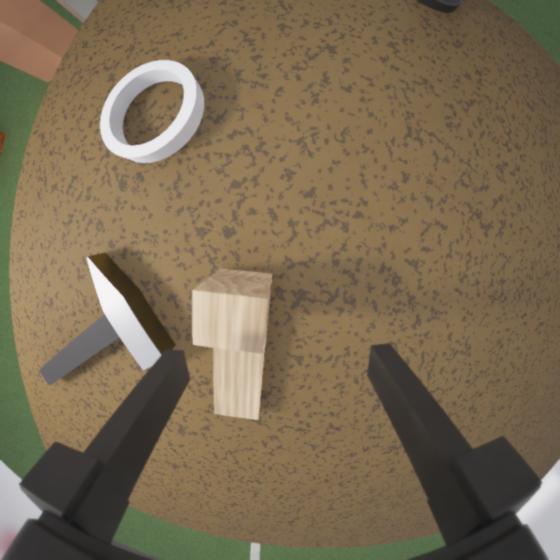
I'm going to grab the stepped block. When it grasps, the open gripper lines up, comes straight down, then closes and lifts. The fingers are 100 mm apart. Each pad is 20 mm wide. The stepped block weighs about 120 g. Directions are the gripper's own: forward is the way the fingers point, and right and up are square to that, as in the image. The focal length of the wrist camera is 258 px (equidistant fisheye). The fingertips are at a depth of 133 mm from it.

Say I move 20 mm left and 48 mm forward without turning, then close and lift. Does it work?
Yes

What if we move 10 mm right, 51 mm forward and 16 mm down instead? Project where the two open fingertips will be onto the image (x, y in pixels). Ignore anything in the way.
(226, 348) and (358, 343)

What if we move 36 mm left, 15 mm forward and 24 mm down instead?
(154, 379) and (301, 383)

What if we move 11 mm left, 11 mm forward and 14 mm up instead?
(172, 333) and (345, 330)

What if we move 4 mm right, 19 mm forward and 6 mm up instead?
(202, 339) and (365, 334)
